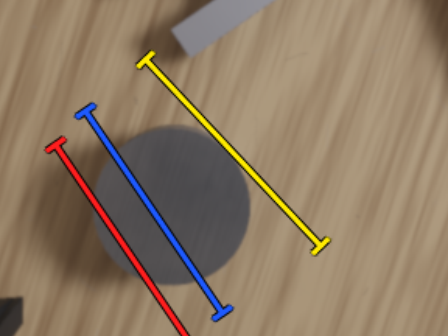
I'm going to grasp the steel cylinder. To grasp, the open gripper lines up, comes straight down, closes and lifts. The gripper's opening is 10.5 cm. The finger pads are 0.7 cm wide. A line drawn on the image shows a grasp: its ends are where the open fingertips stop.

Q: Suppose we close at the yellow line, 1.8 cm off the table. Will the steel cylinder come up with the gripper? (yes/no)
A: no
